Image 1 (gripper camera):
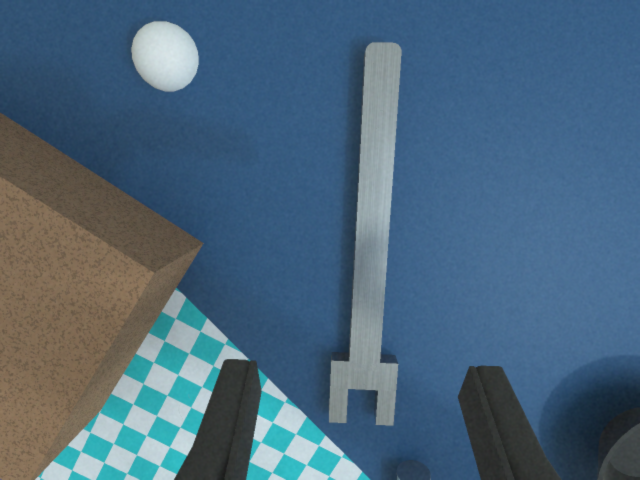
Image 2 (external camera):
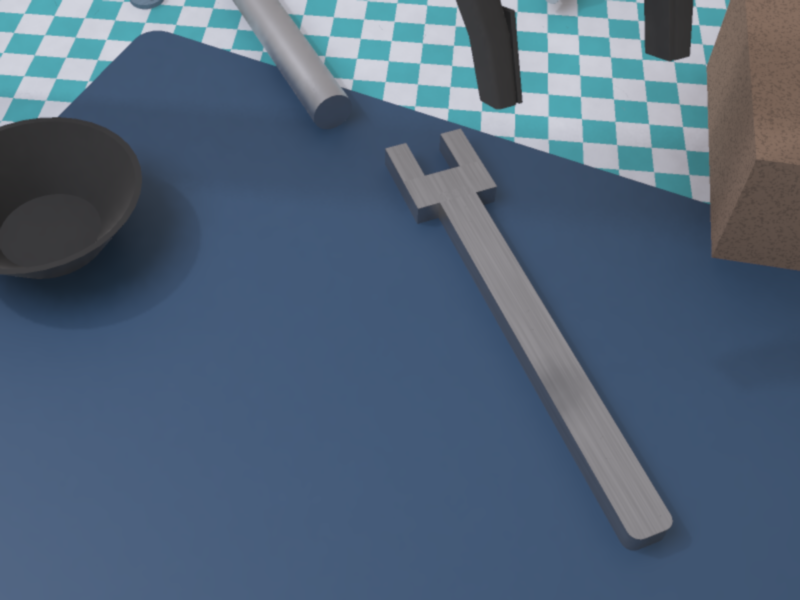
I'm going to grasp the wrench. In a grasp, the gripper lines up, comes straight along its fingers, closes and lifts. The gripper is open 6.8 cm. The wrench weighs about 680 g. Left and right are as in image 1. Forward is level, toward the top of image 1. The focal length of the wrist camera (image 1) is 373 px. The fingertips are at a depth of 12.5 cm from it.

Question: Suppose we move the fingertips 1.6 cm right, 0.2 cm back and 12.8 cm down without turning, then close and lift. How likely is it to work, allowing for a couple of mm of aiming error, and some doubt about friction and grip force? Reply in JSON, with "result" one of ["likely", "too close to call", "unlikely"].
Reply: {"result": "unlikely"}

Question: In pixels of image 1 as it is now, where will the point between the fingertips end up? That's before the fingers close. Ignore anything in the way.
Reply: (370, 275)
